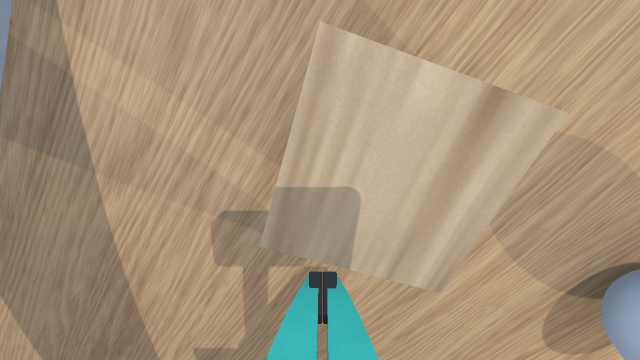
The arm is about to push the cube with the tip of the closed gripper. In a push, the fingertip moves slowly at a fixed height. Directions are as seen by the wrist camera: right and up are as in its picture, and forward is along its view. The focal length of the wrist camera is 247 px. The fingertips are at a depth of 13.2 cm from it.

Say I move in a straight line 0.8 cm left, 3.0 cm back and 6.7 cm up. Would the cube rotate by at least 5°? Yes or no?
Yes
